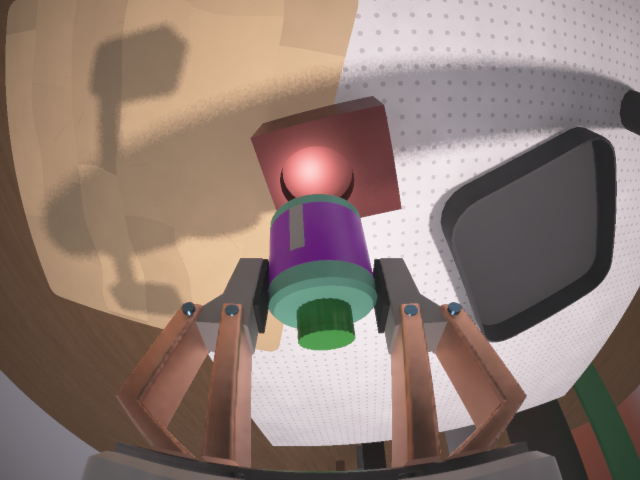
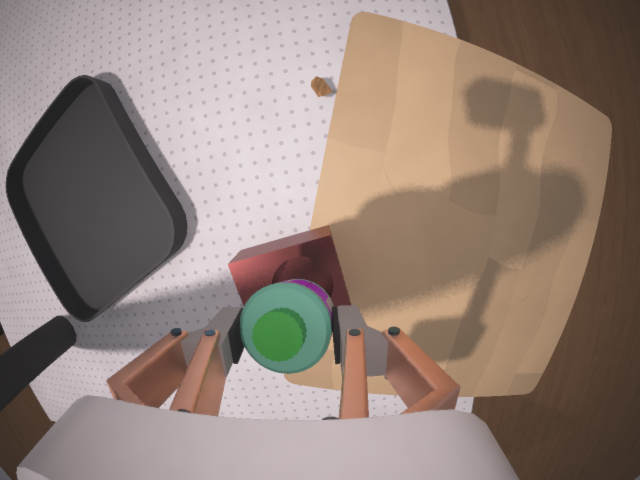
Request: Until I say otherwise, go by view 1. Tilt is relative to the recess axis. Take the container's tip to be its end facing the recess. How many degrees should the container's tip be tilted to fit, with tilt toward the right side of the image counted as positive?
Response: 5°
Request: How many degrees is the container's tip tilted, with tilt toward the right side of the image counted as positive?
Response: -5°
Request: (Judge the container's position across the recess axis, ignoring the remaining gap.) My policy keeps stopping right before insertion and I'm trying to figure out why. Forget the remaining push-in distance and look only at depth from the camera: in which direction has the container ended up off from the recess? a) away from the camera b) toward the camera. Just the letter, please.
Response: a
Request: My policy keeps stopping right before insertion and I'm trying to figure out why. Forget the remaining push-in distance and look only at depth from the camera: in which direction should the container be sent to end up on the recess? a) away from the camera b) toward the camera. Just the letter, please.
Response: b
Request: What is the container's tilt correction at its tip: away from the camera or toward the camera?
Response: The tip needs 17° away from the camera.
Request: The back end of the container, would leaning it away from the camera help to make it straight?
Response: No
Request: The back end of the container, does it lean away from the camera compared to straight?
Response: Yes
